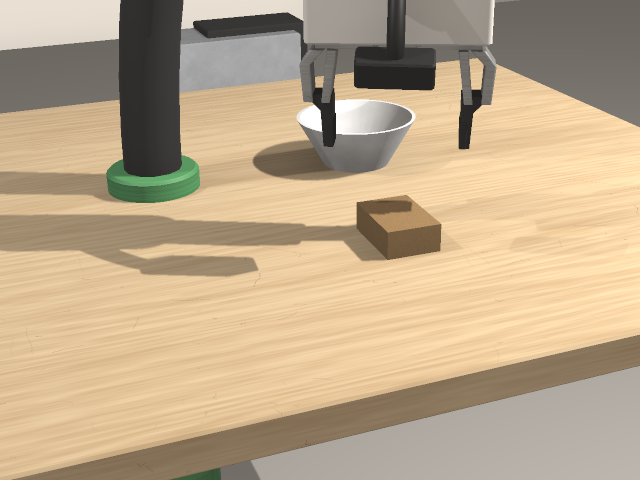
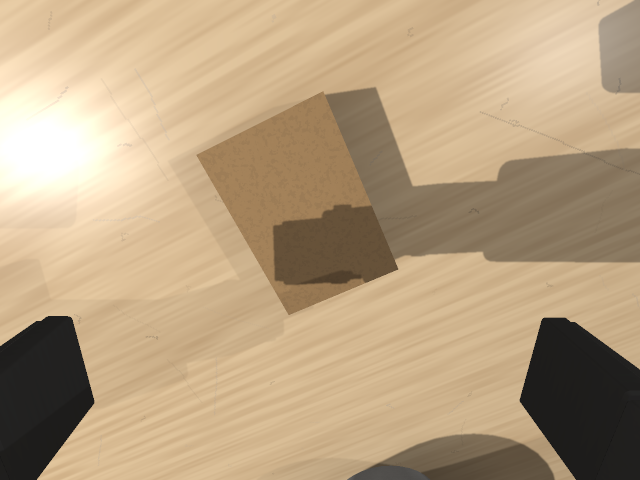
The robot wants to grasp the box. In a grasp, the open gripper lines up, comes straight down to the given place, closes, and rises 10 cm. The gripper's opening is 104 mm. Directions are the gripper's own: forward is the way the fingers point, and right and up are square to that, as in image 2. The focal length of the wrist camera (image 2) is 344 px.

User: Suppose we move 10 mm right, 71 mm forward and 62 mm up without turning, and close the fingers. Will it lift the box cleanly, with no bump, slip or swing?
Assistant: No.

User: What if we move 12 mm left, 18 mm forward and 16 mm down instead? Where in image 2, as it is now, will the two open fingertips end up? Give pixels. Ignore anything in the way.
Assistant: (93, 363) and (443, 362)

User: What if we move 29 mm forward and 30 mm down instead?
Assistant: (158, 374) and (459, 374)

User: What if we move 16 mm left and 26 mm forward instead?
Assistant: (85, 303) and (429, 304)

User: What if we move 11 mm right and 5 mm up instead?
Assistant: (132, 344) and (581, 344)
